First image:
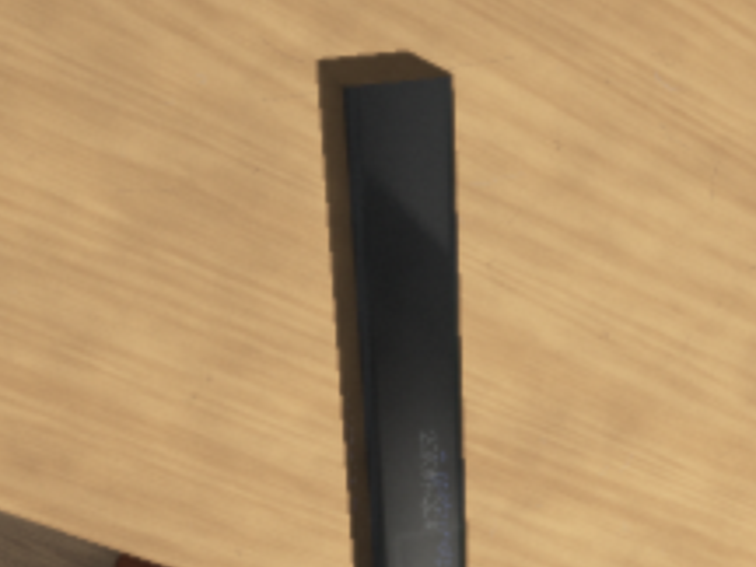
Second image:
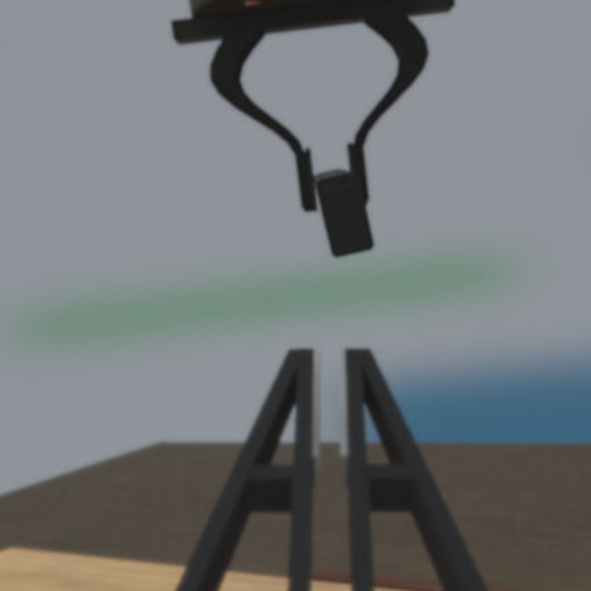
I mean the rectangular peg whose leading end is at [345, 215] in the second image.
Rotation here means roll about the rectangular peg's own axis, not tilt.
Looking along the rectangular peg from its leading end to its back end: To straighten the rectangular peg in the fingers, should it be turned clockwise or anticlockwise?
clockwise
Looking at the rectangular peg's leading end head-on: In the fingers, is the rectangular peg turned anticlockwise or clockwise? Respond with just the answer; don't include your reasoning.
anticlockwise
